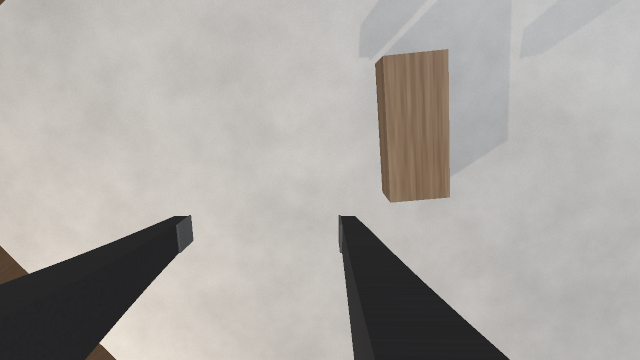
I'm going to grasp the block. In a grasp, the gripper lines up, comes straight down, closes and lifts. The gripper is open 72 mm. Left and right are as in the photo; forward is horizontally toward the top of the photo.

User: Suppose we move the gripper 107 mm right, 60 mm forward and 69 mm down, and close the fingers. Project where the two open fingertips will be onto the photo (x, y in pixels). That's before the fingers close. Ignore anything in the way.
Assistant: (386, 107) and (495, 106)

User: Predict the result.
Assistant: A finger hits the block on the way in.

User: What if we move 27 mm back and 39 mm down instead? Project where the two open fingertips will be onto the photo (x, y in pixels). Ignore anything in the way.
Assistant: (221, 245) and (335, 245)

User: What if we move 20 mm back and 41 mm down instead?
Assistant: (221, 234) and (335, 234)

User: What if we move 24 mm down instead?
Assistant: (210, 212) and (336, 212)

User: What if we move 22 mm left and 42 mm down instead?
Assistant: (185, 203) and (299, 203)
